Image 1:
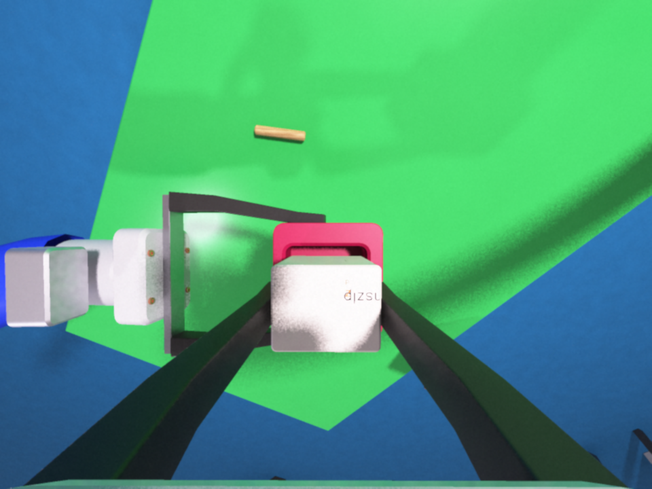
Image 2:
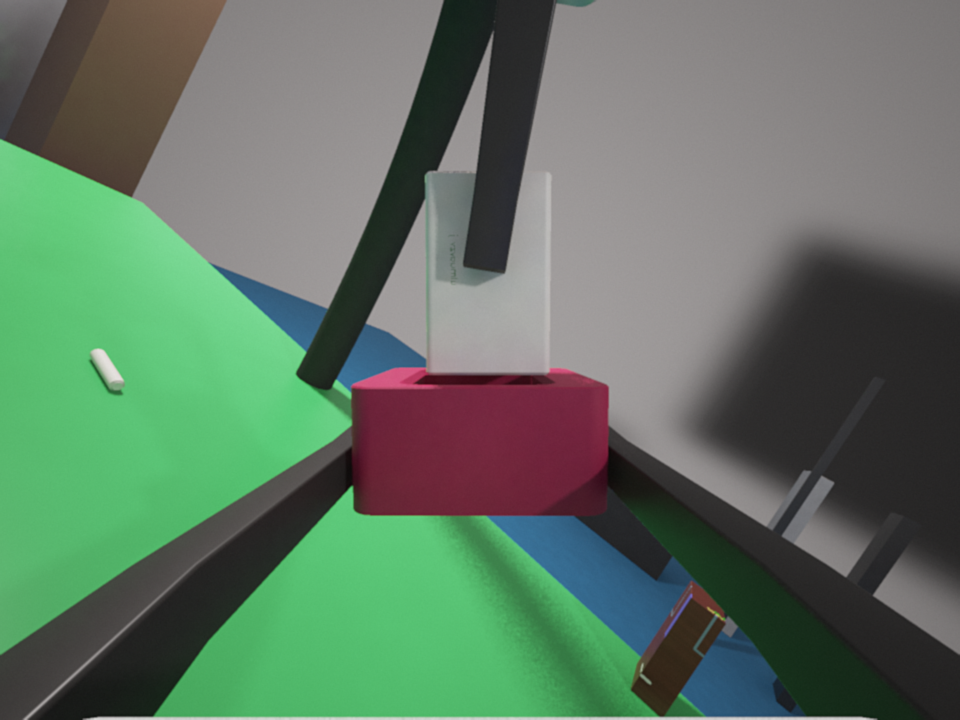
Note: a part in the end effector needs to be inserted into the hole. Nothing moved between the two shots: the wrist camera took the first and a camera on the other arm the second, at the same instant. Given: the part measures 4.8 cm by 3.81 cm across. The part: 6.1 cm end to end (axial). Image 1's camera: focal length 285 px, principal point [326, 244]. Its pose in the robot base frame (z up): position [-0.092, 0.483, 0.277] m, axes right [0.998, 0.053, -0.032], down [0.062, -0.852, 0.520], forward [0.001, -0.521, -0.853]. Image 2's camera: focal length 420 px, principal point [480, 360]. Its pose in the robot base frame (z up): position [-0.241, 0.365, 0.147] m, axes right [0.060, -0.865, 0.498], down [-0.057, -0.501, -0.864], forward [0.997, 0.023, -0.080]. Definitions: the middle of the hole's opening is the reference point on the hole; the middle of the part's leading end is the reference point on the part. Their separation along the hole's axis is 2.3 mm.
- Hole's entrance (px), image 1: [326, 279]
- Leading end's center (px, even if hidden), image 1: [326, 285]
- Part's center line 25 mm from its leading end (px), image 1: [326, 292]
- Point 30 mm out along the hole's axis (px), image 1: [326, 287]
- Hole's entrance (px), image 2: [477, 375]
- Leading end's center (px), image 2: [486, 369]
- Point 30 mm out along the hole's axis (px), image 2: [477, 292]
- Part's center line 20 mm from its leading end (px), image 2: [486, 313]
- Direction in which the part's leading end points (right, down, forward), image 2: [0.00, 1.00, 0.06]
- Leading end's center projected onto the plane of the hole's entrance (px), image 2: [486, 375]
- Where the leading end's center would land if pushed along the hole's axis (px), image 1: [326, 284]

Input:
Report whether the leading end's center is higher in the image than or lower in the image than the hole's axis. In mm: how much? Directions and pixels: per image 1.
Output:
3.2 mm lower

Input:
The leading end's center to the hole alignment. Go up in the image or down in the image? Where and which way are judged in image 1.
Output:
Up

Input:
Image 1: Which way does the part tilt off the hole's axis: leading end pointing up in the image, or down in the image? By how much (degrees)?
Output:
0°

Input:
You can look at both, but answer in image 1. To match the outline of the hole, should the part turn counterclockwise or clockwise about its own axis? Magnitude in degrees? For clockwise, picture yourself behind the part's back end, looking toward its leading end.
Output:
0°
